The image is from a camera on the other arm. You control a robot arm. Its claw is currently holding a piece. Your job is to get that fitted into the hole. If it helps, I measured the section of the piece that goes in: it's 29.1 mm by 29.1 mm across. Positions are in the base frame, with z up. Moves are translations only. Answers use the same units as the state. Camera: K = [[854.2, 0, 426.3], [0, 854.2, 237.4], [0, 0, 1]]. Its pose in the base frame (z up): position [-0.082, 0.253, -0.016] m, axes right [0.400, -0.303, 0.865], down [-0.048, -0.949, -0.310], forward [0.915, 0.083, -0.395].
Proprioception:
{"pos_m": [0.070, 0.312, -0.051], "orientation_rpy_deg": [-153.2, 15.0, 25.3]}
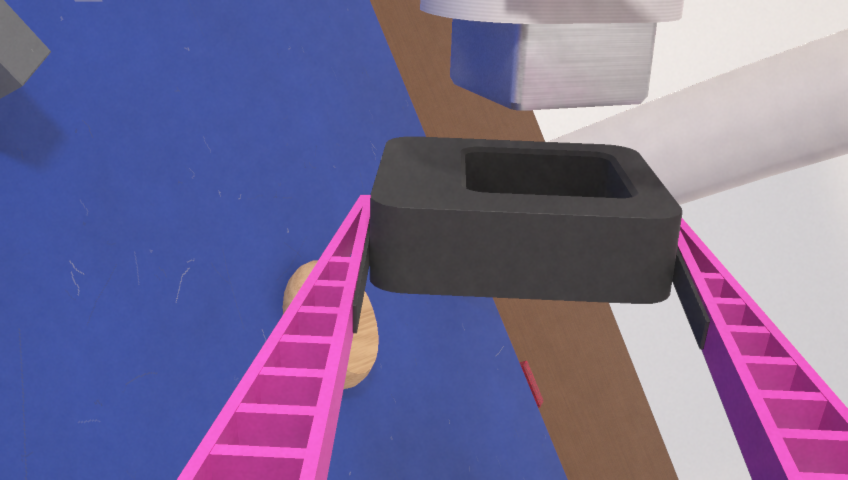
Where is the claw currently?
[0.070, 0.312, -0.051]
